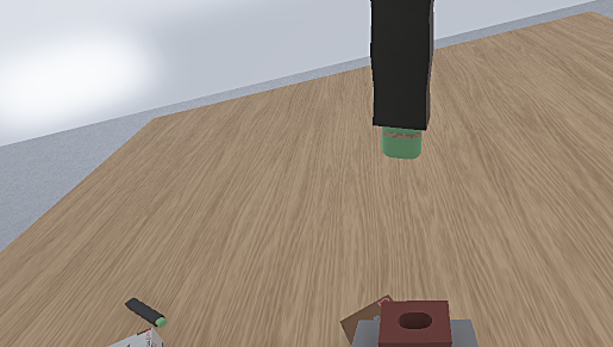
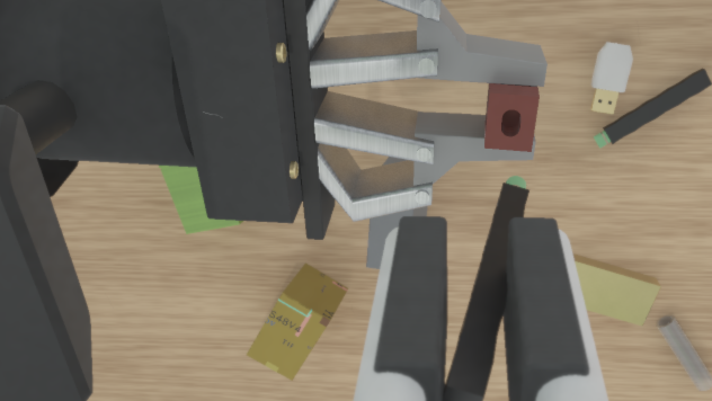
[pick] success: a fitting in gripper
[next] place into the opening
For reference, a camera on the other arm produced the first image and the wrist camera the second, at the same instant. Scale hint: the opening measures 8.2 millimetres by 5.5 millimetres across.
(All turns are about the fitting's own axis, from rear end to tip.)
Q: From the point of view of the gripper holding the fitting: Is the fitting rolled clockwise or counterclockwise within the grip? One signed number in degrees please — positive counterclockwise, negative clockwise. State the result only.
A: -12
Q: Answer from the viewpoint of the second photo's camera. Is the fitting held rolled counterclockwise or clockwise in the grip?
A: Clockwise
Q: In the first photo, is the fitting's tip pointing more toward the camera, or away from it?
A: Away
